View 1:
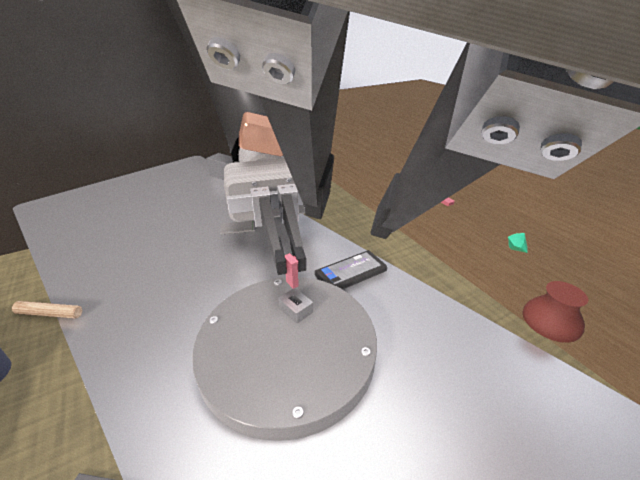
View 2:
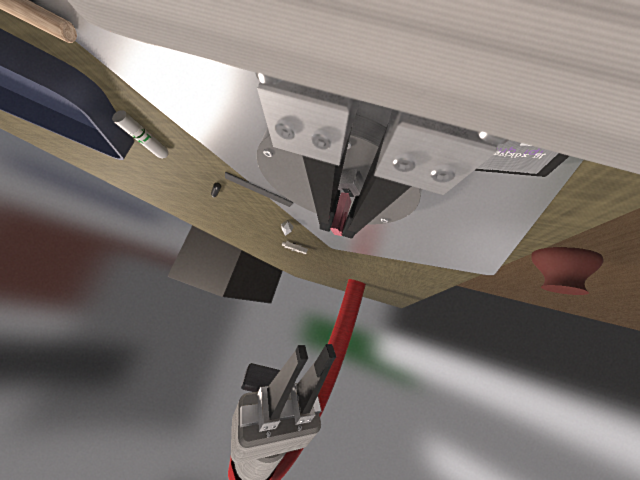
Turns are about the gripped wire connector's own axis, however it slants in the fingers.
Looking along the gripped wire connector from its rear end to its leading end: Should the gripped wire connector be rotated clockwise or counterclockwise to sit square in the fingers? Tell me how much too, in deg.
21 degrees clockwise
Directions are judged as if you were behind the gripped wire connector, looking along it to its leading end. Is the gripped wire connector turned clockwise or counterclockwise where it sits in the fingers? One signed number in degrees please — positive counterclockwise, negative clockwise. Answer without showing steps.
21
